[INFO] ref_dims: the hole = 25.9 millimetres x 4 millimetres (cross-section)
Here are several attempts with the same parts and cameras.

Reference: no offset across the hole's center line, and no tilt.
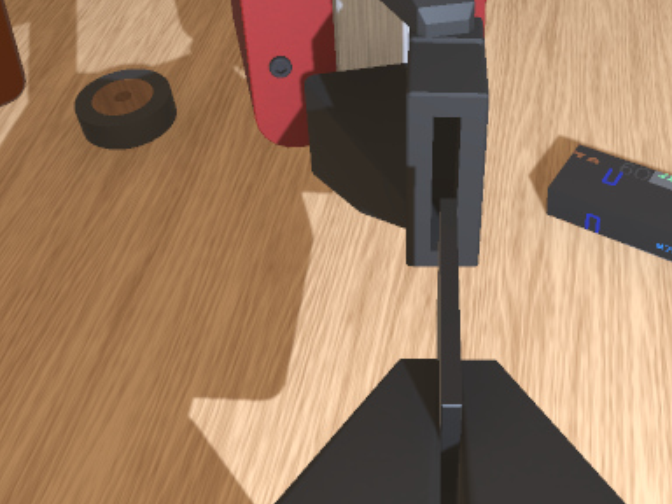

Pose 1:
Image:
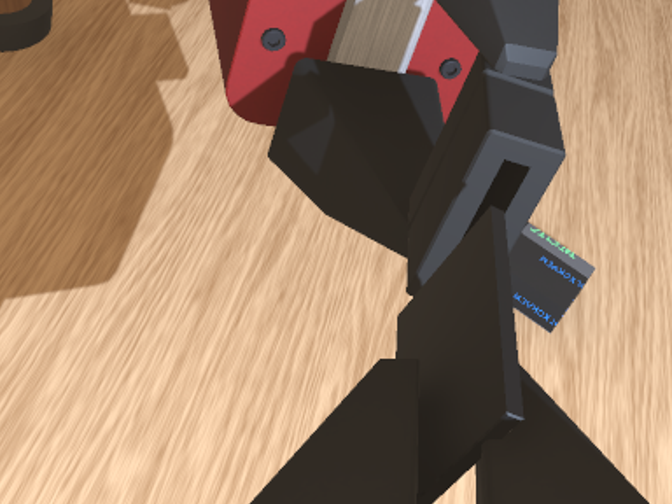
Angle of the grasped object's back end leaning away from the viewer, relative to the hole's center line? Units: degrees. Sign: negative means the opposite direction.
0
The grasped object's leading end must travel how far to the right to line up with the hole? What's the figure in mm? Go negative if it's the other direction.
4.8
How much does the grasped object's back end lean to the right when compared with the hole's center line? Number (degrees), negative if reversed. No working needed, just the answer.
0
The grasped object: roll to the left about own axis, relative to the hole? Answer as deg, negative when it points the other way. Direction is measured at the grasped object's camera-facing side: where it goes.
-11

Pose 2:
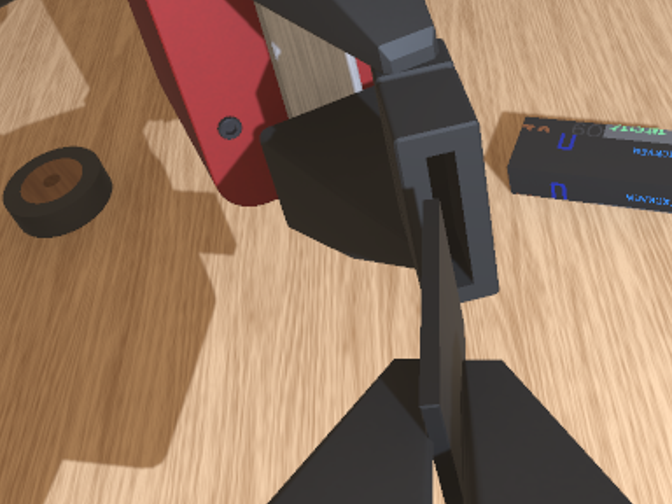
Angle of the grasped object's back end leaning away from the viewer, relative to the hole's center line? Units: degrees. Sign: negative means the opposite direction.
-3
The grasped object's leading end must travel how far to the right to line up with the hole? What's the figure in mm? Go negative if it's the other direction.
2.6
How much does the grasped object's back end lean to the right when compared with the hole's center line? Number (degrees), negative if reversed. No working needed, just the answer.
-11
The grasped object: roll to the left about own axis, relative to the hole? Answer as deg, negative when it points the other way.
2

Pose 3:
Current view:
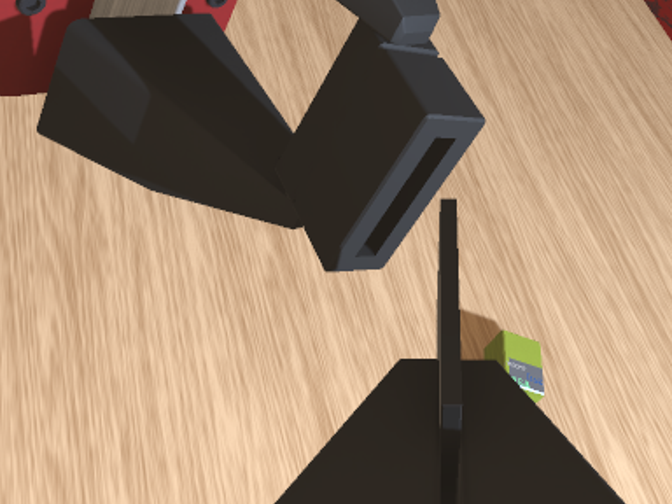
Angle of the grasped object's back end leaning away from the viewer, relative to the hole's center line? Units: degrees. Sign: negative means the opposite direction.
-23
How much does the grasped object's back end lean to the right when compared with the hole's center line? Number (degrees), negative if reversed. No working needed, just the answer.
-20
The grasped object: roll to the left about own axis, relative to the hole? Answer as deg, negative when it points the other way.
28

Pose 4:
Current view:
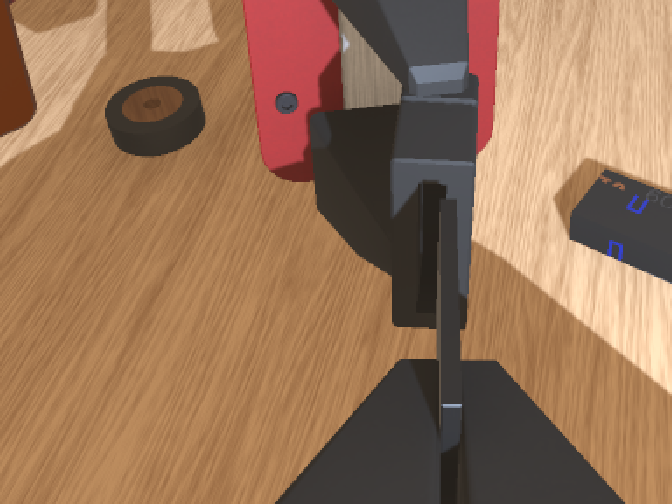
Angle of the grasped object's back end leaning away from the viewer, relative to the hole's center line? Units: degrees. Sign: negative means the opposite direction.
0
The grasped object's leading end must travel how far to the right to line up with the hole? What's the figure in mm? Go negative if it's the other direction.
-2.2
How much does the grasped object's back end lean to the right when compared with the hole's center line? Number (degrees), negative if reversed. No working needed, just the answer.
3
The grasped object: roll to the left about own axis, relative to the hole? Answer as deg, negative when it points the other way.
0

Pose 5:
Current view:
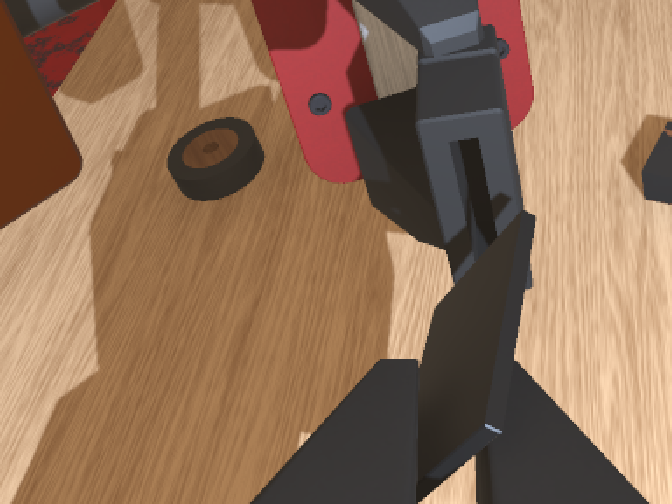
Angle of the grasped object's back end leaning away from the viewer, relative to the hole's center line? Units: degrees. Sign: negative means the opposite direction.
1
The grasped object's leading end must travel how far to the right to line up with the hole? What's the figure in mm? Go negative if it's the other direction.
-0.2
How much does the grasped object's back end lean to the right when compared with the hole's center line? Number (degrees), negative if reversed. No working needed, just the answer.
-11
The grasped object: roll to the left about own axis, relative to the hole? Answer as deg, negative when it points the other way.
-39

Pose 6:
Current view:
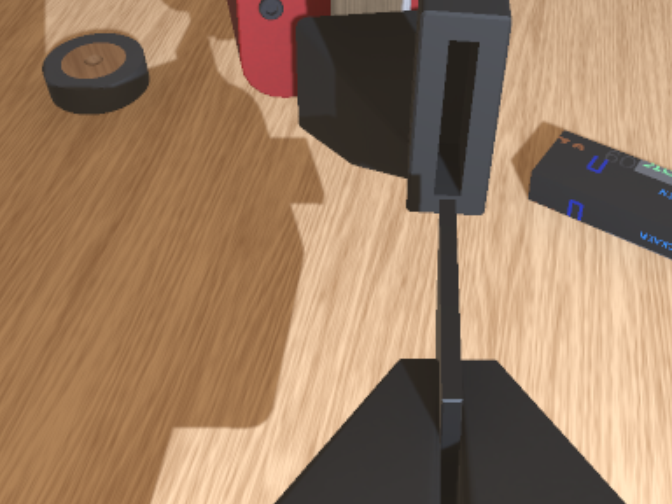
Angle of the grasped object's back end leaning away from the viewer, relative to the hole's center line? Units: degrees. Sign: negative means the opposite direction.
-1
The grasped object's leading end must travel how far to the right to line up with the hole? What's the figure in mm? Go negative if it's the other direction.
1.8
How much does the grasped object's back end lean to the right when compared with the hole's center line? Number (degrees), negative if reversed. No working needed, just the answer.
0
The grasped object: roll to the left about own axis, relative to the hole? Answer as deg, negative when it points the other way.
3

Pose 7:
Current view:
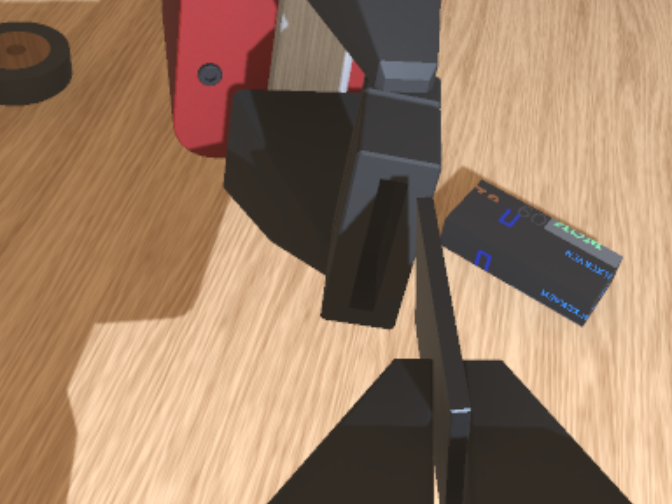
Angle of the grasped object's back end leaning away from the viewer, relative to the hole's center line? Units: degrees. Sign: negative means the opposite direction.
2
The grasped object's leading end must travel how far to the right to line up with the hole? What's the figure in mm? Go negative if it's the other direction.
-6.5
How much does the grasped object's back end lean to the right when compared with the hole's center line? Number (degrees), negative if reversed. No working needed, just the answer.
7
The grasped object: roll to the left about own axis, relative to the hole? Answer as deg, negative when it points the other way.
12
